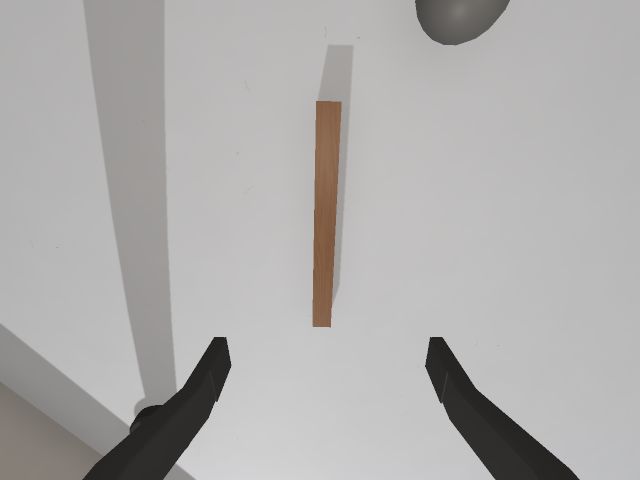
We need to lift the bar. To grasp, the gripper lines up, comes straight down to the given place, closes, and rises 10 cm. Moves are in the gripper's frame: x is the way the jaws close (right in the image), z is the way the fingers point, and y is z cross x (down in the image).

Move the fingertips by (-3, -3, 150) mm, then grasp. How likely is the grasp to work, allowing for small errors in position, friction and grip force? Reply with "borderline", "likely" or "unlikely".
unlikely

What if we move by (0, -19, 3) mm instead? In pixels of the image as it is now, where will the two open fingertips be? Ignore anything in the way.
(225, 314) and (430, 314)

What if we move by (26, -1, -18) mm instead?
(276, 383) and (506, 384)

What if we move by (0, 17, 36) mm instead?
(250, 328) and (402, 328)

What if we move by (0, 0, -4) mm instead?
(226, 358) and (430, 359)
